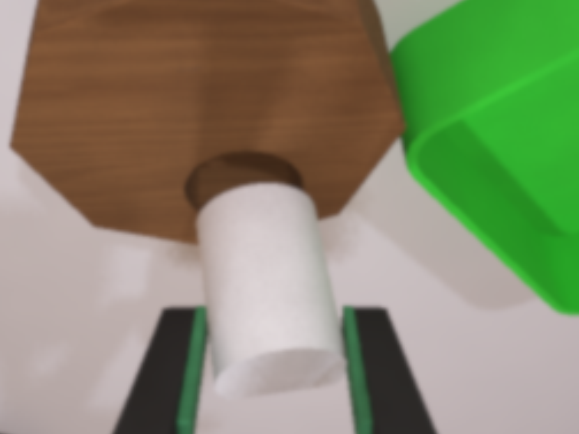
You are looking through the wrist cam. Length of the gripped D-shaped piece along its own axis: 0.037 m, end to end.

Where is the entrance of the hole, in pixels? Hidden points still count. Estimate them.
(244, 190)
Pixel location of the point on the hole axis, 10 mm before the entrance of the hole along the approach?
(246, 226)
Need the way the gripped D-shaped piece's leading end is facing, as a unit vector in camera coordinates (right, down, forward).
[-0.15, -0.81, 0.56]
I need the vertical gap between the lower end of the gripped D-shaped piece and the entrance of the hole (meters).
0.0078
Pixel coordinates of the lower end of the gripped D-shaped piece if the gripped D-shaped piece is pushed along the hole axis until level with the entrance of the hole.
(254, 192)
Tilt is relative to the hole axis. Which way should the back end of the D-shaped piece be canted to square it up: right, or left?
It should be canted left.
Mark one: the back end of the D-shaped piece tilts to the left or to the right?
right
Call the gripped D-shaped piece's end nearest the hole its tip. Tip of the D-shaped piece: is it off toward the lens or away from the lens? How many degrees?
Toward the lens, 2°
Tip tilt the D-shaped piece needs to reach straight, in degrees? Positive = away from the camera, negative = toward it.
+2°
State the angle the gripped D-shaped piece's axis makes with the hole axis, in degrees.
5
